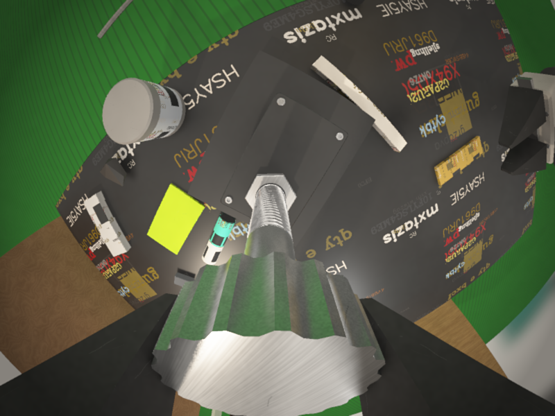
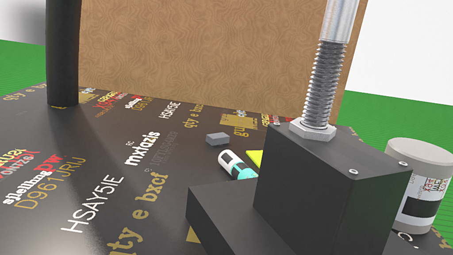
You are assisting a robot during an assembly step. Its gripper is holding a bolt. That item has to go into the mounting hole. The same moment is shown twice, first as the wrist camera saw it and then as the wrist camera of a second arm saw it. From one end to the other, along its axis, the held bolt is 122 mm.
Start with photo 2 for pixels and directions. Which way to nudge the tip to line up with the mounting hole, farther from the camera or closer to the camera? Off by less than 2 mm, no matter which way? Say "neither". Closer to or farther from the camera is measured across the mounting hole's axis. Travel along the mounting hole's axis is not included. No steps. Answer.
neither
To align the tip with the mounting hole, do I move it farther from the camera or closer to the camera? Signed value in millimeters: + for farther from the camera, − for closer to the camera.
0
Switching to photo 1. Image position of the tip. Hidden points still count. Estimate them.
[270, 197]
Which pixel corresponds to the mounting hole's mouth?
[270, 197]
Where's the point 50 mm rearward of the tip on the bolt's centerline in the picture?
[269, 232]
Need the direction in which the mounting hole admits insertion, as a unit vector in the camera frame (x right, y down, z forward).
[-0.02, -0.37, 0.93]
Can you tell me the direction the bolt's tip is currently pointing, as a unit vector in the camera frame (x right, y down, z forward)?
[-0.02, -0.37, 0.93]
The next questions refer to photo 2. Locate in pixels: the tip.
[313, 124]
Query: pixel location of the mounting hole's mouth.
[313, 124]
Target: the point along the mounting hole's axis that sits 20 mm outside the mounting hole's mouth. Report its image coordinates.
[319, 98]
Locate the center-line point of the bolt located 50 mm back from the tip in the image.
[329, 56]
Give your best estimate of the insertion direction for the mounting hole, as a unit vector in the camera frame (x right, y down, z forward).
[-0.13, 0.93, 0.35]
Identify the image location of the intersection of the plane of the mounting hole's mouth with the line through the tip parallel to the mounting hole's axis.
[313, 124]
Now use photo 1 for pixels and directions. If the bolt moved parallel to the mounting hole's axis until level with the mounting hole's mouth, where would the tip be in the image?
[270, 197]
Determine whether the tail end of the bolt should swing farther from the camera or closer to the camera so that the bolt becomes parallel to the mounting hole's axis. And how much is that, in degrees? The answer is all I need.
0°
